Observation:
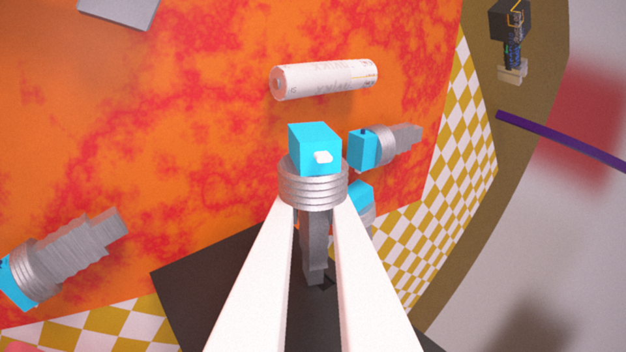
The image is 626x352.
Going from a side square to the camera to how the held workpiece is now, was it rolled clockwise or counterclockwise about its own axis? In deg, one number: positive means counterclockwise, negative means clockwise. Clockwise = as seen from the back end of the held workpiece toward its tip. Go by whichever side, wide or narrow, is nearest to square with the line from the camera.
14

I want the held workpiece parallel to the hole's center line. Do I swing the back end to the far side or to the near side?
near side

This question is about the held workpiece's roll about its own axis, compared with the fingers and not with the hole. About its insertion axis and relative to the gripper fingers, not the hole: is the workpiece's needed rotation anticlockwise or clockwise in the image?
clockwise

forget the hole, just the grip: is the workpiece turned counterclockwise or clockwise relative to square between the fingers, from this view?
counterclockwise

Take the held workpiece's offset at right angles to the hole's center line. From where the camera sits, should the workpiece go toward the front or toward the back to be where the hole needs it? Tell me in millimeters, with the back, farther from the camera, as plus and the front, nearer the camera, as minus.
-1.2 mm

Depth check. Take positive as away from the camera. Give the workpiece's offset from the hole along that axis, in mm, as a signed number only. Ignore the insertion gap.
+1.2

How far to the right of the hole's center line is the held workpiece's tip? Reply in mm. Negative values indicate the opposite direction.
-4.0

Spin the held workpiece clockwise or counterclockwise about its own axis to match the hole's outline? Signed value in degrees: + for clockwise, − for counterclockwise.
-23

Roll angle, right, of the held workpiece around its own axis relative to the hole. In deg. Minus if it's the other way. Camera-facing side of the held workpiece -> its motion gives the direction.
-23

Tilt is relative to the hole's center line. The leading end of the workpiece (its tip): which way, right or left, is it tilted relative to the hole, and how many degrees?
Left, 3°

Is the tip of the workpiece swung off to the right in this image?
No.

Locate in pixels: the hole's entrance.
(321, 279)

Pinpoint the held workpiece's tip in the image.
(312, 276)

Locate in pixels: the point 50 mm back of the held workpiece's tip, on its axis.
(312, 185)

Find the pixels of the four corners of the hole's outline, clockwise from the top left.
(307, 275), (319, 268), (335, 282), (322, 290)

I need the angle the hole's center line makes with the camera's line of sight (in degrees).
40°

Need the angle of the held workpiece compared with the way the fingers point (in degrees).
90°

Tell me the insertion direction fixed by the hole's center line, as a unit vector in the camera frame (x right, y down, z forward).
[0.04, 0.85, 0.52]

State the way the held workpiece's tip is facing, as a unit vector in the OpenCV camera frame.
[0.00, 0.90, 0.44]

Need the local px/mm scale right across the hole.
2.1

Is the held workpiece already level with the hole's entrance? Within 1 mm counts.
yes

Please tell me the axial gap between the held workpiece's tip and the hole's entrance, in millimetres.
0.8 mm

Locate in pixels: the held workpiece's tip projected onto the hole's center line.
(321, 278)

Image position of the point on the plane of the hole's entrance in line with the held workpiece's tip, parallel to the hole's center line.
(312, 277)
